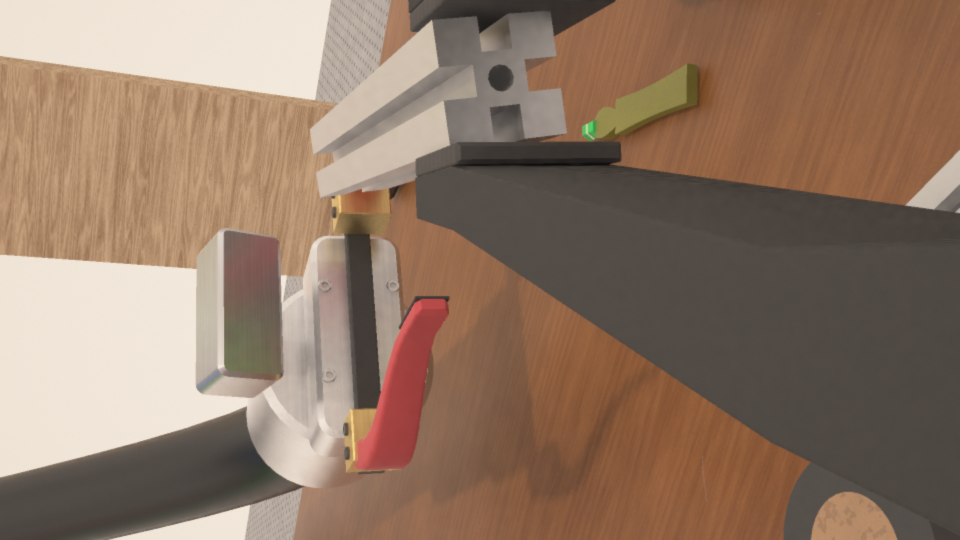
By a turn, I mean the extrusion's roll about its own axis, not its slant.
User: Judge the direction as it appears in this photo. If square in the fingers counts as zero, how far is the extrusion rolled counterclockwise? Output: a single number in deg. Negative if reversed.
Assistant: 6
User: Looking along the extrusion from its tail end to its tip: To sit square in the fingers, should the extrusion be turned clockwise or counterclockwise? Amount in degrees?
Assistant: 6 deg clockwise
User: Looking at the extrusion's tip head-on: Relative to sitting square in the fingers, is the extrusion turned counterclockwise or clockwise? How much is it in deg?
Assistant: 6 deg clockwise
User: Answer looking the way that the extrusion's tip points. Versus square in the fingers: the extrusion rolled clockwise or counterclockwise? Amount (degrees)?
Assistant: 6 deg counterclockwise
